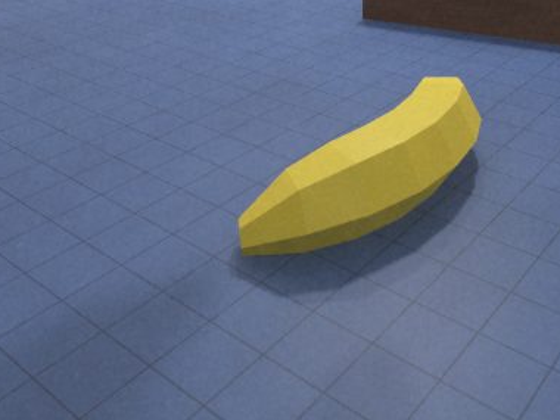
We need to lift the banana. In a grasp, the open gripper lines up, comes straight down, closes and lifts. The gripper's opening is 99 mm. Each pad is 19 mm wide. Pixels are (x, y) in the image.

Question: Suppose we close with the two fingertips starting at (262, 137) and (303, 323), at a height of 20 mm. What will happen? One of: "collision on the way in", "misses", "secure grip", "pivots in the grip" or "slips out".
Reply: slips out
